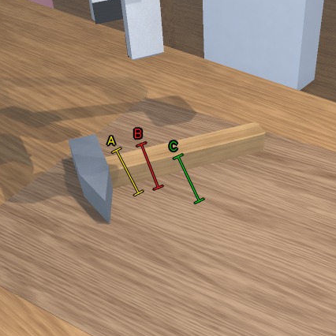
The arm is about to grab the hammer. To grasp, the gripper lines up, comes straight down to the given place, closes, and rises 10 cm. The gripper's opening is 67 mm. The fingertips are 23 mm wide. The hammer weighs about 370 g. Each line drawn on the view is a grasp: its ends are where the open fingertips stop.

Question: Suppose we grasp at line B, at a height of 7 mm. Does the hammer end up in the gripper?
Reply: Yes.
